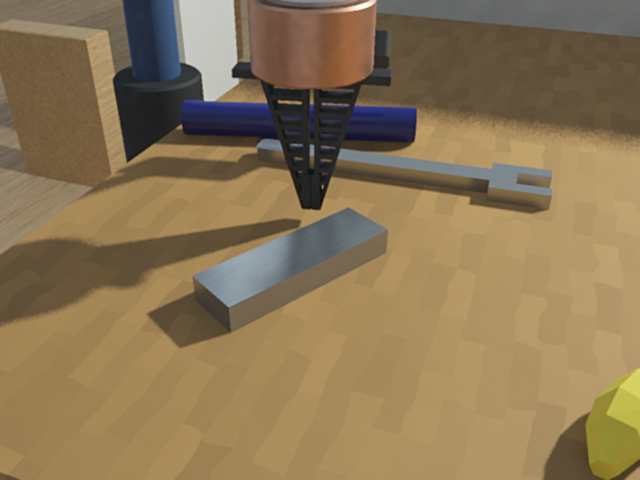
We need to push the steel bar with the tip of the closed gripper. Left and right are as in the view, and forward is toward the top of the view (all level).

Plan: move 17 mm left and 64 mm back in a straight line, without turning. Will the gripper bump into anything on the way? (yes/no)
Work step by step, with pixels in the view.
Path of the gripper's tip: (312, 205) to (283, 257)
Height above the table: 11 mm to 11 mm
After 31 mm, a finger hits the steel bar at (310, 223).
Answer: yes
